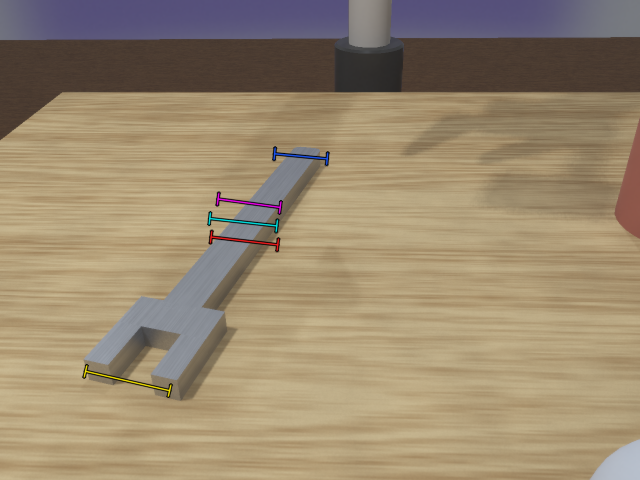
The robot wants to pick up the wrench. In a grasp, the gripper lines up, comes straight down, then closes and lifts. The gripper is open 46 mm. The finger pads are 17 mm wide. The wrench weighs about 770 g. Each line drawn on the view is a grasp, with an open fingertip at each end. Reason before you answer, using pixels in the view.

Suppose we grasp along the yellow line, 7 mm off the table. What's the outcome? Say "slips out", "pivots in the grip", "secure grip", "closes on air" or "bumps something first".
Open fingertips: (85, 371) and (169, 390)
Way in: a finger hits the wrench at (92, 350).
Answer: bumps something first
